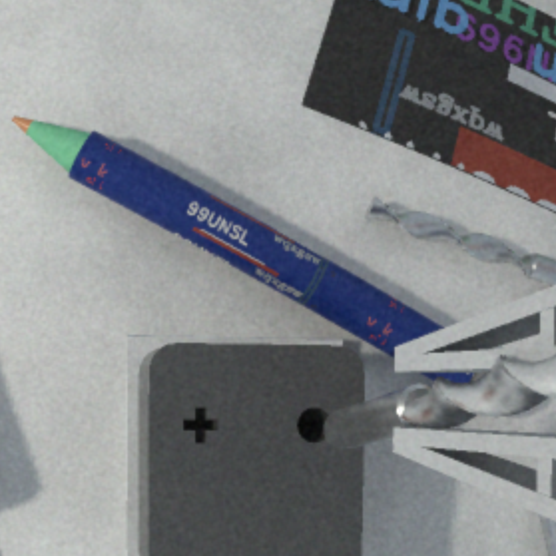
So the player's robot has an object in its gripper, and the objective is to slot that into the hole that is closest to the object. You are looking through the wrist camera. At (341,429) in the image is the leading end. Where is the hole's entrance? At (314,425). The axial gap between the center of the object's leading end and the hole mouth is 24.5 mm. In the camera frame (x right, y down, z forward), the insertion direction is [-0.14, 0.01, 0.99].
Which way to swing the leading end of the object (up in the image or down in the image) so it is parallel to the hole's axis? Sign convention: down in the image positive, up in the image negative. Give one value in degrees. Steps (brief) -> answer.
Leading end at (341,429)
50 mm back along its center line: (480,392)
If it were straight, that would be at (480,447)
The difference has a component of 54.6 px up in the image
At about 9.18 px/mm, that's 54.6 / 9.18 = 5.9 mm
Its back end leans asin(5.9 / 50) = 7° that way, so its leading end points down in the image
So: -7
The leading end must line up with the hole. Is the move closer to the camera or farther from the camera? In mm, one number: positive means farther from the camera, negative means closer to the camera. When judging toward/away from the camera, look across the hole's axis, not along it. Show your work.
Leading end at (341,429), hole at (314,425)
Gap along the axis ≈ 24.5 mm
Pushed straight in, it lands at (300,424)
Its miss has a component of 13.6 px closer to the camera
Scale that way ≈ 5.12 px/mm
Offset = 13.6 / 5.12 = 2.7 mm
So: 2.7
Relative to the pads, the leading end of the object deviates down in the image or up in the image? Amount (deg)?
7° down
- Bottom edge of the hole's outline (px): (312,442)
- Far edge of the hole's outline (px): (331,427)
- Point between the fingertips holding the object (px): (414,399)
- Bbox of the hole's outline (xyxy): [297, 407, 331, 442]
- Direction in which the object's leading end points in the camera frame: [-0.14, 0.13, 0.98]
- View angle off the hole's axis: 16°
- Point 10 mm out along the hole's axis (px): (330,427)
